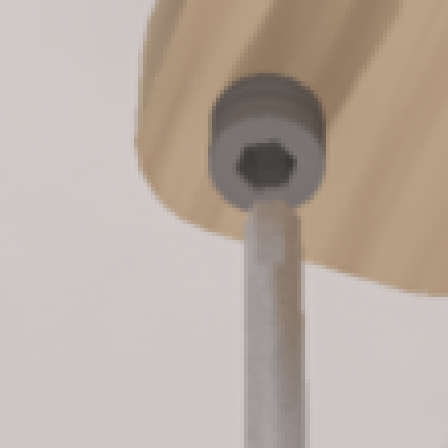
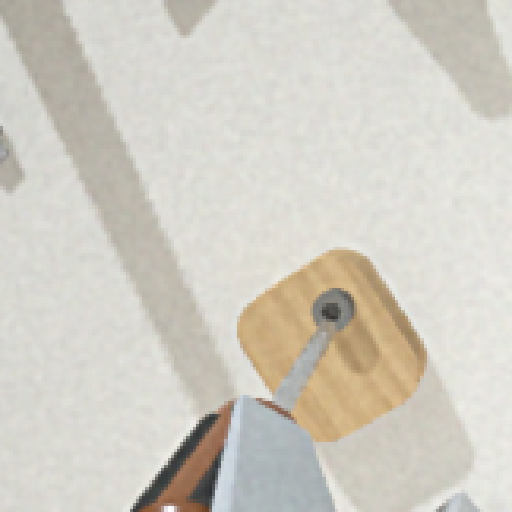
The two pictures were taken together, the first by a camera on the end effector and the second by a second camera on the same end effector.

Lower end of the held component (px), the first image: (272, 220)
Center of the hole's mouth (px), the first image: (266, 166)
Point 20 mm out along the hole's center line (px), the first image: (264, 306)
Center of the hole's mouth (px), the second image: (331, 312)
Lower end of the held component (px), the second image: (327, 329)
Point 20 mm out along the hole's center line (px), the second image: (314, 331)
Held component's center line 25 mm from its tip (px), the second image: (308, 360)
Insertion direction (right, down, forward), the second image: [0.27, -0.23, 0.94]
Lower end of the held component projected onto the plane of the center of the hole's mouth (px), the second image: (336, 319)
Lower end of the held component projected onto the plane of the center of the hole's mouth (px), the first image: (273, 147)
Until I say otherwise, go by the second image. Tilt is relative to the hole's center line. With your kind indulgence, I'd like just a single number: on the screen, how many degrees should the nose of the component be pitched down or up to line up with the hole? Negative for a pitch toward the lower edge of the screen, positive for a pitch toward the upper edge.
-2.3°
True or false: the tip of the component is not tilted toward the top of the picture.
False
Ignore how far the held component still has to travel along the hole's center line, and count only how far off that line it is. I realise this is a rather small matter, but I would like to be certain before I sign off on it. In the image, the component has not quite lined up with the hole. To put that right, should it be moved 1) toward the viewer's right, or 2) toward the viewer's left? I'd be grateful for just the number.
2
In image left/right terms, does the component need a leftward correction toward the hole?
Yes
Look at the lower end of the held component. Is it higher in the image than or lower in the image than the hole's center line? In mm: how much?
2 mm lower
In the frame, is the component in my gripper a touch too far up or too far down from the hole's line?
down
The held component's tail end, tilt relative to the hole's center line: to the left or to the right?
Right
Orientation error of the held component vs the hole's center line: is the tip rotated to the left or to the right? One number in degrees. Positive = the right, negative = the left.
-1.8
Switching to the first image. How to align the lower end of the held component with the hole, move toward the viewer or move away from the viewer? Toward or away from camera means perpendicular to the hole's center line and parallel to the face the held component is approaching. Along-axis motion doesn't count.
Away
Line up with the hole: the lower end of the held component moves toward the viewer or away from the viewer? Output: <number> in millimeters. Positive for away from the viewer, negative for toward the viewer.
2
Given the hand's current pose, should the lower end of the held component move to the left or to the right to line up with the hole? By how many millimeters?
1 mm left
